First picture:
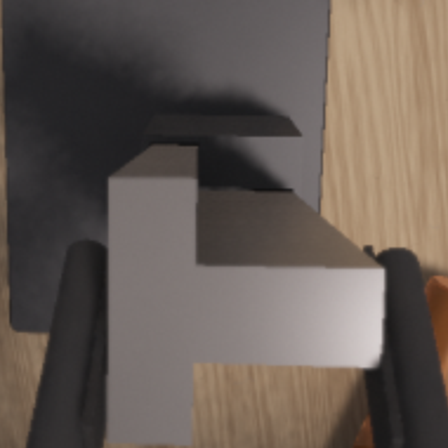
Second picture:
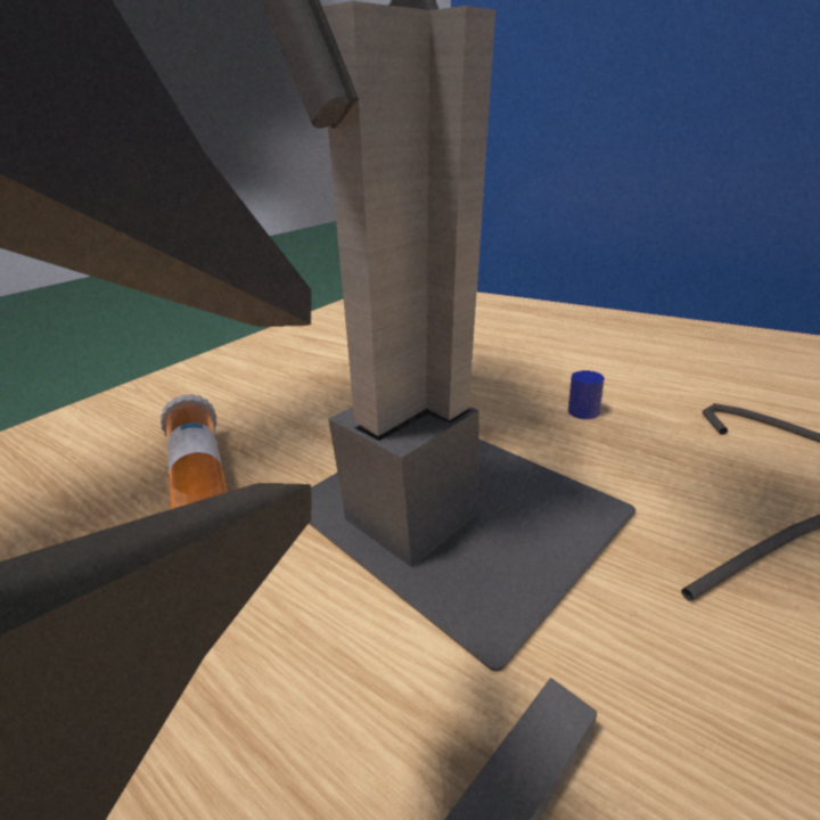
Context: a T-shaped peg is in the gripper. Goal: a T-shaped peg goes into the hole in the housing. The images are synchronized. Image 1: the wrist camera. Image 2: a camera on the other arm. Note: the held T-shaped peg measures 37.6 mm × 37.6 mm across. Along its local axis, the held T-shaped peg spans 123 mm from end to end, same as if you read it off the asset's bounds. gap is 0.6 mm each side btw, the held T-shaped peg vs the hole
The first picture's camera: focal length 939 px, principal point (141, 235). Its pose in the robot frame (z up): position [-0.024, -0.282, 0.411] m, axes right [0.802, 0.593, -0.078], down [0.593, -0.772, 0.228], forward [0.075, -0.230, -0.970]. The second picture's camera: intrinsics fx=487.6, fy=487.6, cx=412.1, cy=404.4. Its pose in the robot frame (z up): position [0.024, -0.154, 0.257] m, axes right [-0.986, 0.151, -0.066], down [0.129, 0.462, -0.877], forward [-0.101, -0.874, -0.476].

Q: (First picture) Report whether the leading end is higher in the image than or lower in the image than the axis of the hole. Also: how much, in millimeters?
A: 0.1 mm higher
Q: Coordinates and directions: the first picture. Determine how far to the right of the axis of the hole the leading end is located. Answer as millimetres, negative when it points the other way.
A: +0.4
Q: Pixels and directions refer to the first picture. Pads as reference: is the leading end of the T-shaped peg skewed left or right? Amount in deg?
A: 2 deg left
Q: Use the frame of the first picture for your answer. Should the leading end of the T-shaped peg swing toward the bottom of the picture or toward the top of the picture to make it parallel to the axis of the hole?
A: up
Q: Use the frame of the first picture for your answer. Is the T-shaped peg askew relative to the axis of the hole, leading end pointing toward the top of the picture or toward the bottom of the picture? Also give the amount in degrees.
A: 6 deg down
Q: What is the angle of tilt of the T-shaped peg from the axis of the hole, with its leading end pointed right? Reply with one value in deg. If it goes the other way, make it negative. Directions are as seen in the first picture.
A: -1
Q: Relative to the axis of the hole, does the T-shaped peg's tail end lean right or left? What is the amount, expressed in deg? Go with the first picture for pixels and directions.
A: 1 deg right
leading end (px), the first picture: (221, 216)
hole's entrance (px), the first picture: (220, 214)
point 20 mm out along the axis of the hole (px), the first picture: (220, 231)
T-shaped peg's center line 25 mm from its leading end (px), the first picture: (224, 228)
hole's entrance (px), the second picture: (403, 414)
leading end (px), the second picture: (402, 408)
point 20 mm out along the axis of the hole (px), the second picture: (399, 368)
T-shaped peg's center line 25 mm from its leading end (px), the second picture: (400, 351)
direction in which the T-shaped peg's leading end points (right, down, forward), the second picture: [0.01, 0.84, 0.55]
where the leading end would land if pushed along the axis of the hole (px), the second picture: (402, 415)
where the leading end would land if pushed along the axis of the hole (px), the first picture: (221, 214)
